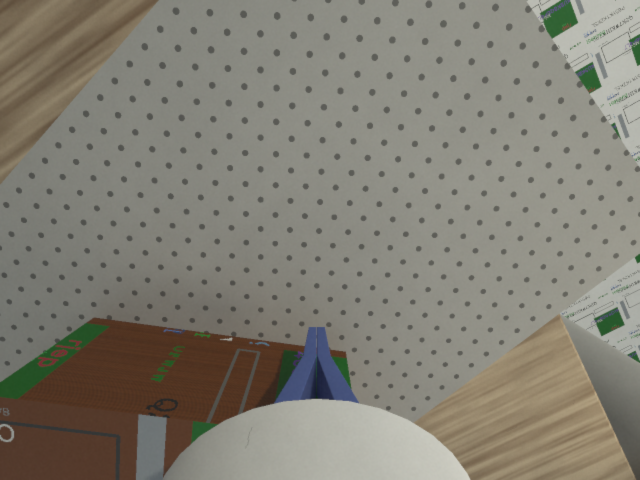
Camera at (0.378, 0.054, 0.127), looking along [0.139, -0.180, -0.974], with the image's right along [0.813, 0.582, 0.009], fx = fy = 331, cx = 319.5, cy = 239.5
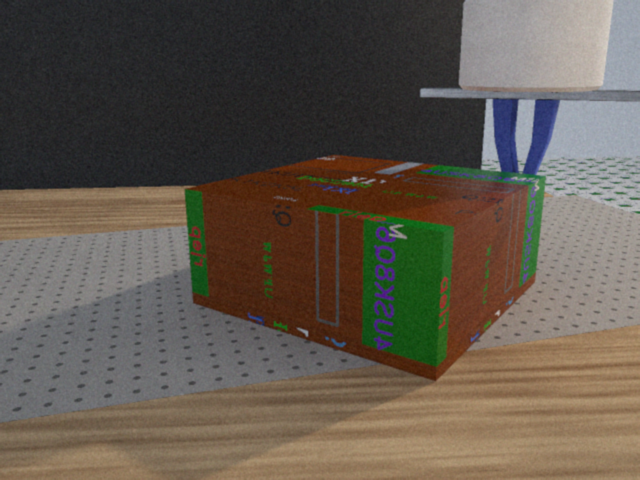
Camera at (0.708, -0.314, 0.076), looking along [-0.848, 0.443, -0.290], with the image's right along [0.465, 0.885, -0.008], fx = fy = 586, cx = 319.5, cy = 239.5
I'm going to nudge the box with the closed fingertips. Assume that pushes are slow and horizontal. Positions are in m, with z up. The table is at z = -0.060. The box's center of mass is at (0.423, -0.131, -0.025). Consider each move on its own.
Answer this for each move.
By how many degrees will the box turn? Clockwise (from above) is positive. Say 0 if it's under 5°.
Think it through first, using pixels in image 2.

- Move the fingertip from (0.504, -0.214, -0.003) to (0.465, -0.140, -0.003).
Center of mass: (371, 238)
Path: (306, 264) to (400, 220)
Looking along the push, its line passes 0.033 m right of the center of mass.
Pushing on the right turns it counterclockwise.
Answer: -16

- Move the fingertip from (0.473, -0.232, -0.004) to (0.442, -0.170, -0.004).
Center of mass: (371, 238)
Path: (239, 252) to (329, 219)
Looking along the push, its line passes 0.001 m left of the center of mass.
That leaves almost no lever to turn it.
Answer: 0

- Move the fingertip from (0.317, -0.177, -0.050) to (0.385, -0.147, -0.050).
Center of mass: (371, 238)
Path: (239, 243) to (318, 263)
The line of the push goes through the center of mass.
That leaves almost no lever to turn it.
Answer: 0

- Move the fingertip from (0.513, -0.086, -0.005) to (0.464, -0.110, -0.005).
Center of mass: (371, 238)
Path: (546, 232) to (444, 217)
The line of the push goes through the center of mass.
That leaves almost no lever to turn it.
Answer: 0
